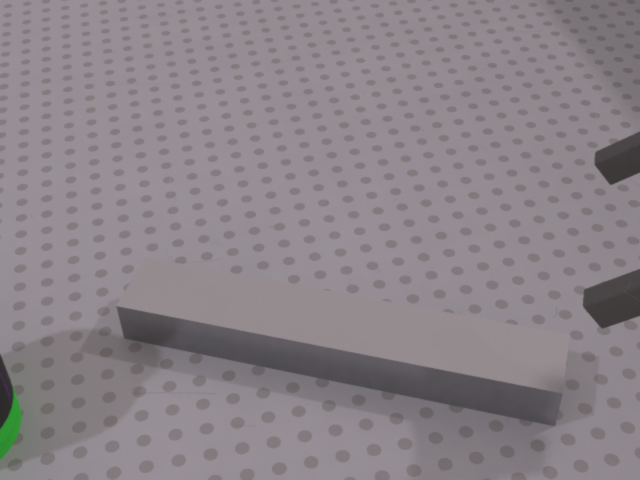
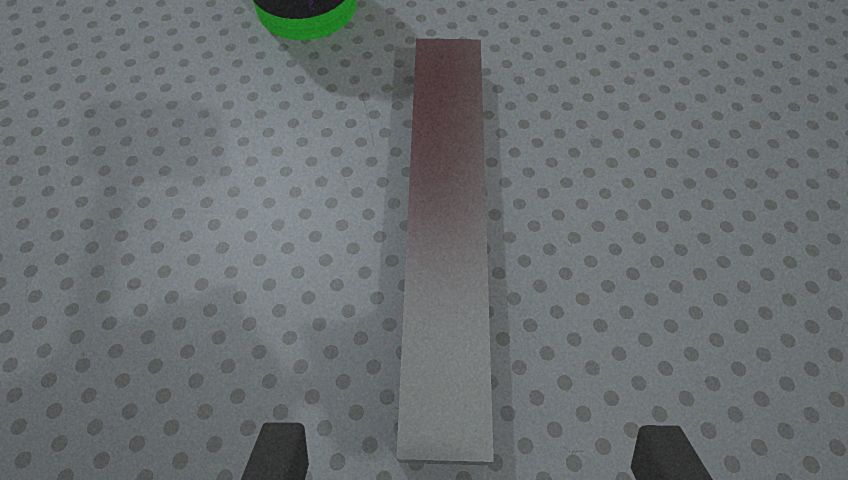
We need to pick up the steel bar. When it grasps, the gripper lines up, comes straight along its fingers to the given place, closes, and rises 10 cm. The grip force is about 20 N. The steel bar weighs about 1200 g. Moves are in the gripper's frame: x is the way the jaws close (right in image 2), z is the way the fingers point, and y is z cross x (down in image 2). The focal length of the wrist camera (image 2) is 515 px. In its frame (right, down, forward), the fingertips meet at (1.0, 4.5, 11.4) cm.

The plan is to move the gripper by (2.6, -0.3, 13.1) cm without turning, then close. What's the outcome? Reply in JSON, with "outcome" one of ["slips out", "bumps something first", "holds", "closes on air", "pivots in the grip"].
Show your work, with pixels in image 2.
Open fingertips: (426, 217) and (585, 218)
Their height above the table: 1.4 cm
Way in: a finger hits the steel bar at (422, 250).
Answer: {"outcome": "bumps something first"}
